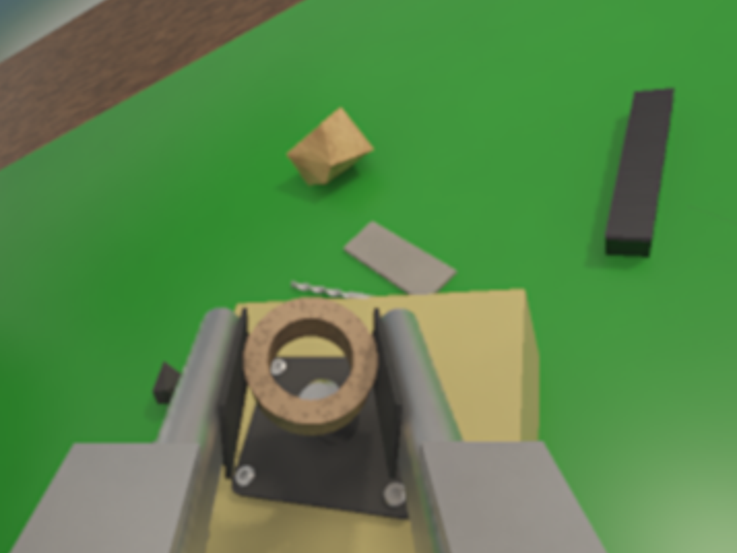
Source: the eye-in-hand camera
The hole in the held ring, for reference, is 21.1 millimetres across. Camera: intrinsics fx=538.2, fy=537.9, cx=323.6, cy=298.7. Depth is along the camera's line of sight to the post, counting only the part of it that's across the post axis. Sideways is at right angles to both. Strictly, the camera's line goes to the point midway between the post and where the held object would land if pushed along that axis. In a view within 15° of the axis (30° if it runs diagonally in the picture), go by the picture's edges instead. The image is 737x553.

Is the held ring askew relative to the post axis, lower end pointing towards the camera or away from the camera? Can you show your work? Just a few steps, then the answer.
Lower end at x=310, y=374
10 mm back along its center line: x=310, y=361
If it were straight, that would be at x=294, y=355
The difference has a component of 12.6 px towards the camera
At about 3.09 px/mm, that's 12.6 / 3.09 = 4.1 mm
Its back end leans asin(4.1 / 10) = 24° that way, so its lower end points away from the camera
Answer: Away
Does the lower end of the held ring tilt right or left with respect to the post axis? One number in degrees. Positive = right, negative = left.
-12
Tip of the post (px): x=315, y=399
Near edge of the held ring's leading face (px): x=348, y=422
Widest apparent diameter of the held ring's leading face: 121 px
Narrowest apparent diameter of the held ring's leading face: 116 px
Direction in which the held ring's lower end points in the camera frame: [-0.02, 0.44, 0.90]
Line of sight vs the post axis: 36°
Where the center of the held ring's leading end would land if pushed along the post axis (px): x=329, y=395
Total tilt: 27°
